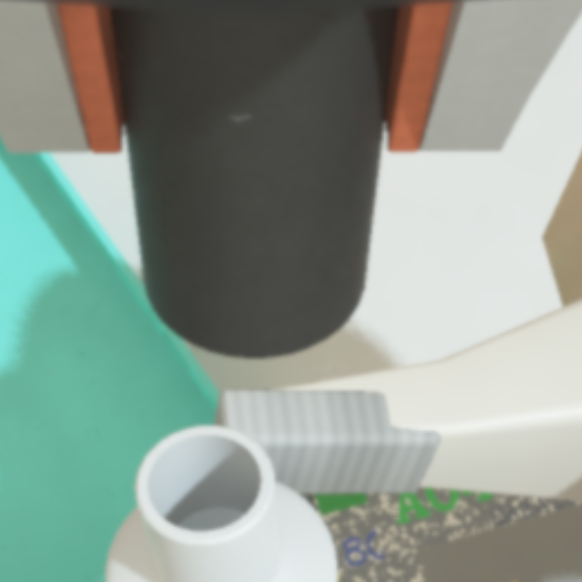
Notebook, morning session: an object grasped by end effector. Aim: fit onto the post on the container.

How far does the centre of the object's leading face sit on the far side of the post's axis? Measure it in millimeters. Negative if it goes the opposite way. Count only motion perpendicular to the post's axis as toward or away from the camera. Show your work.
Leading end at (254, 273), post at (204, 481)
Gap along the axis ≈ 21.3 mm
Pushed straight on, it lands at (267, 419)
Its miss has a component of 53.6 px to the far side
Scale that way ≈ 8.36 px/mm
Offset = 53.6 / 8.36 = 6.4 mm
Answer: +6.4
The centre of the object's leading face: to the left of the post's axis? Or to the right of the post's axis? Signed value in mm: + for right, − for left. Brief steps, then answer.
Leading end at (254, 273), post at (204, 481)
Gap along the axis ≈ 21.3 mm
Pushed straight on, it lands at (267, 419)
Its miss has a component of 70.9 px right
Scale that way ≈ 10.06 px/mm
Offset = 70.9 / 10.06 = 7.0 mm
Answer: +7.0
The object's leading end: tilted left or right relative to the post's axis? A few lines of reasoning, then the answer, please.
Leading end at (254, 273)
20 mm back along its center line: (254, 71)
If it were straight, that would be at (237, 74)
The difference has a component of 17.6 px right
At about 14.38 px/mm, that's 17.6 / 14.38 = 1.2 mm
Its tail end leans asin(1.2 / 20) = 3° that way, so its leading end points left
Answer: left
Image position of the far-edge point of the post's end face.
(197, 425)
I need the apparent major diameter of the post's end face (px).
140 px
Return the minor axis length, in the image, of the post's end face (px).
117 px
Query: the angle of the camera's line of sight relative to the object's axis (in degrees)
43°
